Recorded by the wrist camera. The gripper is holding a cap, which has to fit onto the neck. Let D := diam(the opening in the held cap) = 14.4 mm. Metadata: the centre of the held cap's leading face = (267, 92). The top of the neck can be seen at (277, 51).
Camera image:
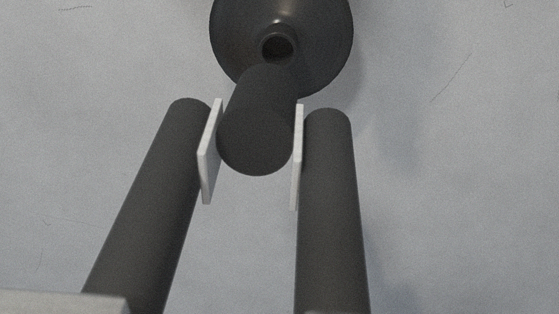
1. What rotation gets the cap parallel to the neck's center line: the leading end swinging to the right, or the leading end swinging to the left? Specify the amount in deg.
1° left
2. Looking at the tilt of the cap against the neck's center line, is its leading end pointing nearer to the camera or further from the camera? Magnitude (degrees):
5° further
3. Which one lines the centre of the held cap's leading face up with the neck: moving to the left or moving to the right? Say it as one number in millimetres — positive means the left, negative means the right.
-0.8
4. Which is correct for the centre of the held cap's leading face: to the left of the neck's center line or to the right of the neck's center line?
Left
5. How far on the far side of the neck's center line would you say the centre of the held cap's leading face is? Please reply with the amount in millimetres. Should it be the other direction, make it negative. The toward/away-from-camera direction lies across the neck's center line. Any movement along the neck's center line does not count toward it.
4.6
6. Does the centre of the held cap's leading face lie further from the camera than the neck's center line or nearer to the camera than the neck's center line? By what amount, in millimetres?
4.6 mm further
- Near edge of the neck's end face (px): (281, 33)
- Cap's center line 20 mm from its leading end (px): (259, 121)
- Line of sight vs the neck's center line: 21°
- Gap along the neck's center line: 21.1 mm
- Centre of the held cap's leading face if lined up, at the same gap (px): (272, 78)
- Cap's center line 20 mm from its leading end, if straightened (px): (259, 127)
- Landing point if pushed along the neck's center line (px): (272, 64)
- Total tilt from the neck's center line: 5°
